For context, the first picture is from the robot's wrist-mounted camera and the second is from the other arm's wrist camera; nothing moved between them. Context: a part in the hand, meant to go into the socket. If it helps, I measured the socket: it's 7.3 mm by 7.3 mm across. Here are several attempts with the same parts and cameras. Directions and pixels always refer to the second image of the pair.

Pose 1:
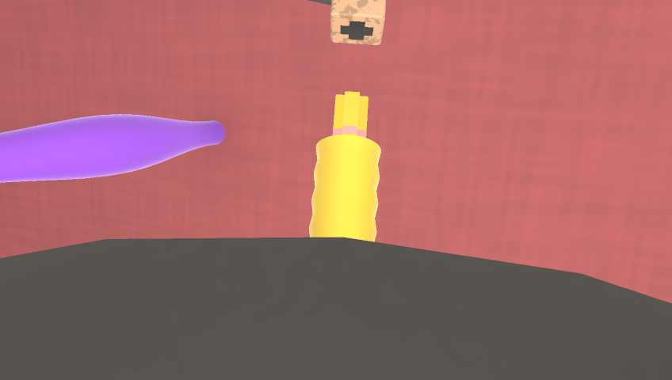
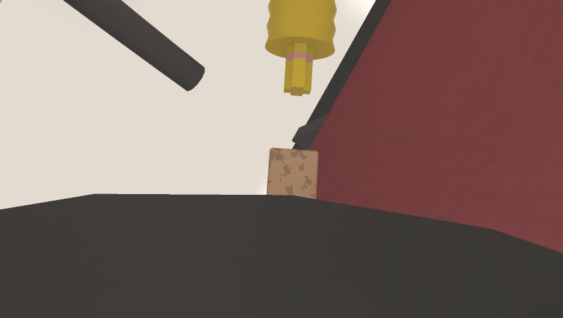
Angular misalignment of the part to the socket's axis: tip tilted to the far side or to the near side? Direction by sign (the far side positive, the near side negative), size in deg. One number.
0
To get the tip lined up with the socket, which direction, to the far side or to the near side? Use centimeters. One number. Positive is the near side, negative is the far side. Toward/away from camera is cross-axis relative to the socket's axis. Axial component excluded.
0.00
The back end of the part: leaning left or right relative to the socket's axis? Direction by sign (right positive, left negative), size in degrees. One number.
0
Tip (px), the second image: (297, 91)
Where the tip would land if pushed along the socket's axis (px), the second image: (293, 153)
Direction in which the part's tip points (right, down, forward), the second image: [-0.07, 0.98, -0.17]

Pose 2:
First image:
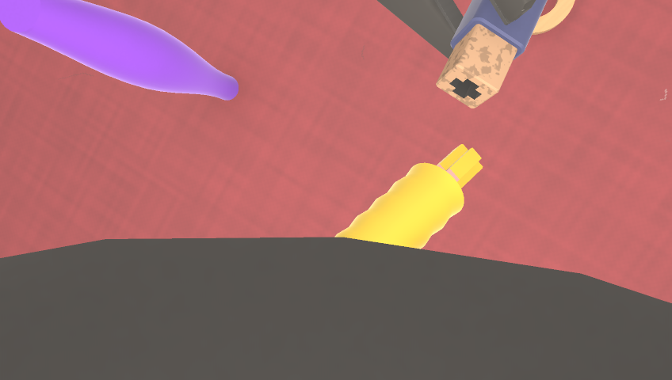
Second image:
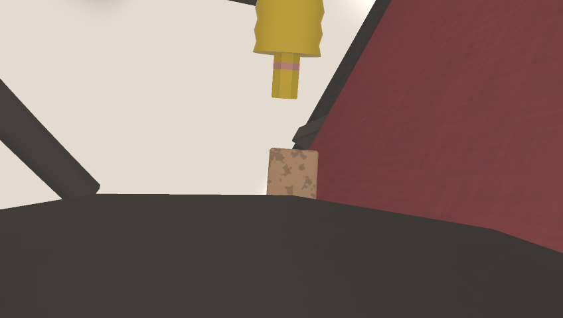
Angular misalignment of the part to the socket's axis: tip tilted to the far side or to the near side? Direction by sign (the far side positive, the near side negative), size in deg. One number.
20
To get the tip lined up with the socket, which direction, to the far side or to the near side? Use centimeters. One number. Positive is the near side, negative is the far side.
0.67
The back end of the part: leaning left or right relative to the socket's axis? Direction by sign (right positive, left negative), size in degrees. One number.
0
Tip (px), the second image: (284, 98)
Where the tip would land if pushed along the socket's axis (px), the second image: (280, 157)
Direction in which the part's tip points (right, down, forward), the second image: [-0.06, 0.98, 0.18]

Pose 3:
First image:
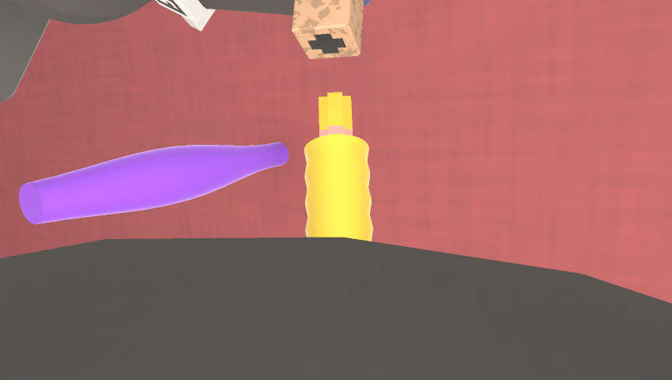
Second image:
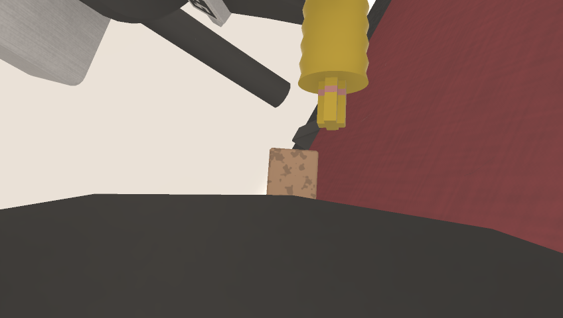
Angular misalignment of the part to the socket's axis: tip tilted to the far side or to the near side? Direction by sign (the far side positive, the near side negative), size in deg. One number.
-6
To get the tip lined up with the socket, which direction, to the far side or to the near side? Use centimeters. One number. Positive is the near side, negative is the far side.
0.06
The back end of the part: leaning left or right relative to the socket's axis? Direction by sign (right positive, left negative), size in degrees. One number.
0
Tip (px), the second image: (331, 125)
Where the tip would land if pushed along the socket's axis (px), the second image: (329, 155)
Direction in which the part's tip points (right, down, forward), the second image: [-0.07, 0.96, -0.28]

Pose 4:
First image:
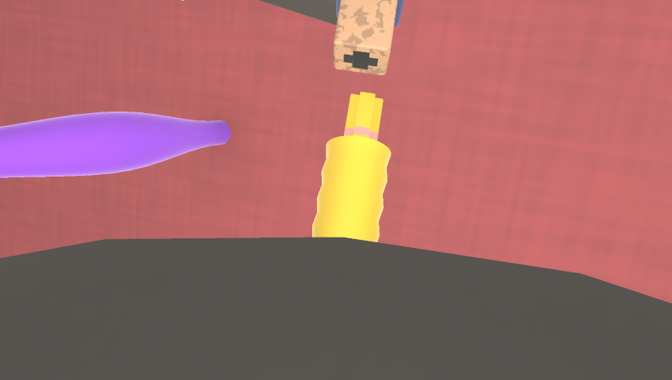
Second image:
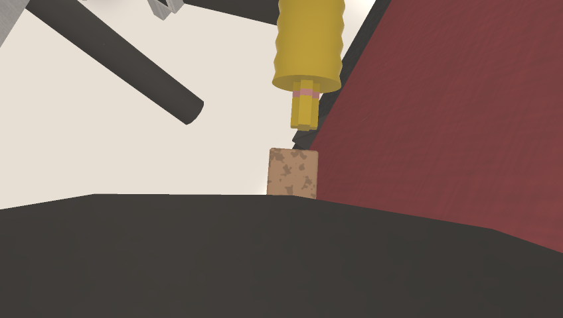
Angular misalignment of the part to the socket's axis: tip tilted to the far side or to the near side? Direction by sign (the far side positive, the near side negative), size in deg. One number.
0
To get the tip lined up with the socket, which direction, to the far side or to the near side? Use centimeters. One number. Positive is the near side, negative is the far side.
0.26
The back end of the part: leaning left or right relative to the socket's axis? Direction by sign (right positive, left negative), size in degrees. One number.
0
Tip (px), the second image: (303, 127)
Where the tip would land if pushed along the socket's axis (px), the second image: (302, 155)
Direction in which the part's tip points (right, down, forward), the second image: [-0.07, 0.98, -0.17]

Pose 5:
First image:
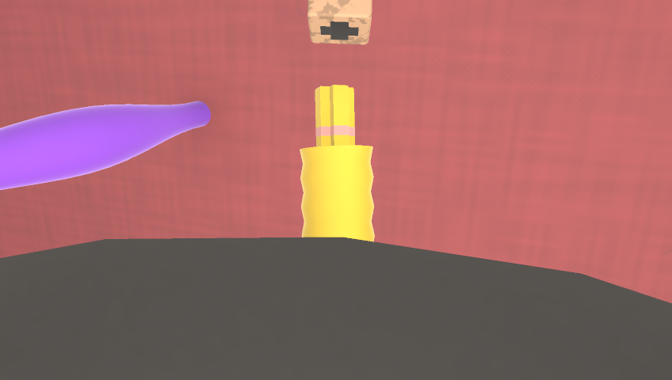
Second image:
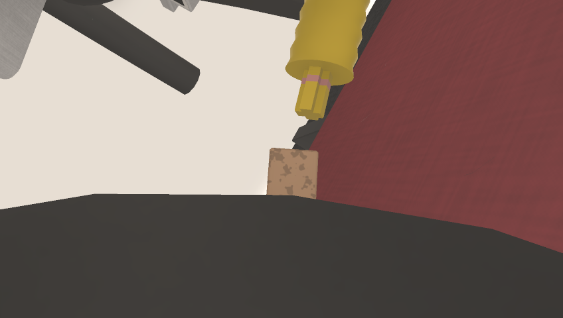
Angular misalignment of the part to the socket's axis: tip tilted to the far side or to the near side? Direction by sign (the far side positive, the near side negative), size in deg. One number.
-4
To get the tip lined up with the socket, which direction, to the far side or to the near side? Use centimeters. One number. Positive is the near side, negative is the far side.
-0.04
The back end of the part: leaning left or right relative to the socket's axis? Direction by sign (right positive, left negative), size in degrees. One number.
10
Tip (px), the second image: (308, 114)
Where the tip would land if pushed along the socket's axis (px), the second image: (306, 153)
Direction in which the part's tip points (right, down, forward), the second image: [-0.24, 0.94, -0.23]

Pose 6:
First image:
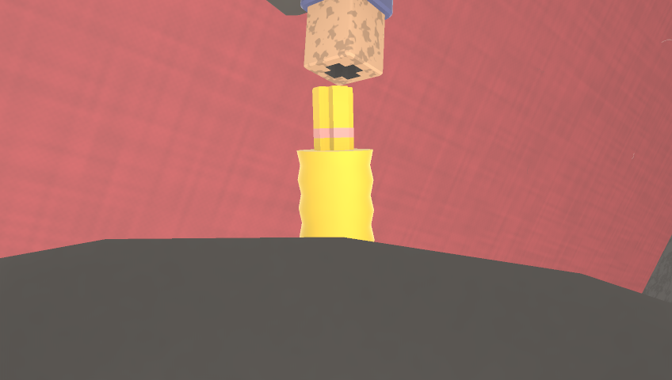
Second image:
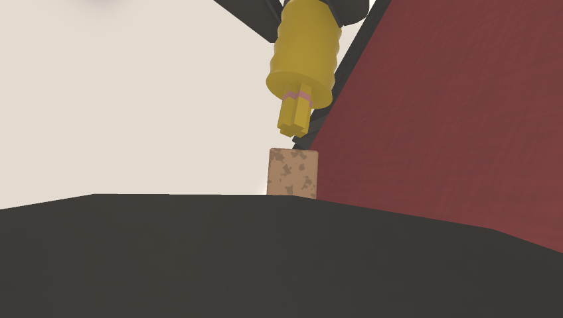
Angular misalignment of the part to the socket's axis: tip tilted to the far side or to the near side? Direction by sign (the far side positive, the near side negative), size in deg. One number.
-15
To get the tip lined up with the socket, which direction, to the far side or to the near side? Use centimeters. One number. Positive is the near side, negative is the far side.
-0.40
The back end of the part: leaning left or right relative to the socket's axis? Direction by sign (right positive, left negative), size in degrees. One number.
6
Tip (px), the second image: (292, 130)
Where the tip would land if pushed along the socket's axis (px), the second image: (290, 150)
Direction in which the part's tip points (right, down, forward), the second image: [-0.17, 0.89, -0.42]
